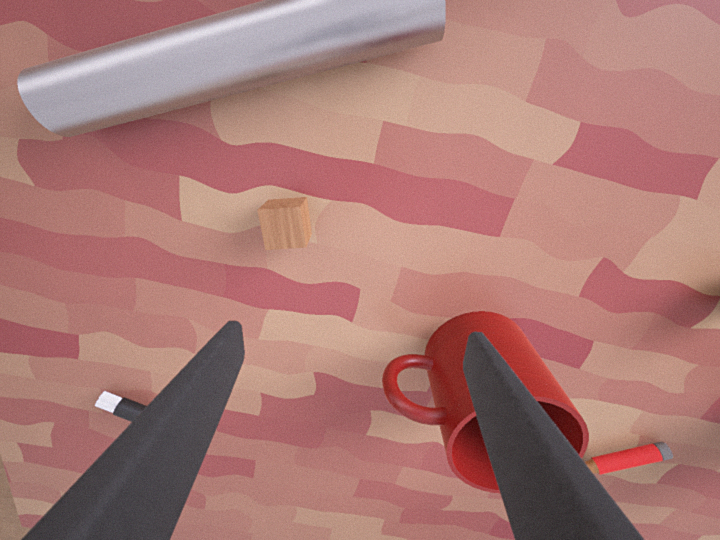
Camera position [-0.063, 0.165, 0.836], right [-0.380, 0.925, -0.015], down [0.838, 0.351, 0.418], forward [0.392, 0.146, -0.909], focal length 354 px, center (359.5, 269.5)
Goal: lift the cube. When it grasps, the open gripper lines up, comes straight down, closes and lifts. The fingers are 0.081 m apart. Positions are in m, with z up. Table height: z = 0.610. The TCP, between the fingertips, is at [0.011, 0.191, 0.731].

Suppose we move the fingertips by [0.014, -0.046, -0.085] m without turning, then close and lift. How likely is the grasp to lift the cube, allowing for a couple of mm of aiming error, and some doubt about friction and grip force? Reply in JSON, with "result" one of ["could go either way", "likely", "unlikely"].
{"result": "unlikely"}

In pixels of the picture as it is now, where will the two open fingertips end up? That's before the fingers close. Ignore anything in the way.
[207, 244] and [346, 250]
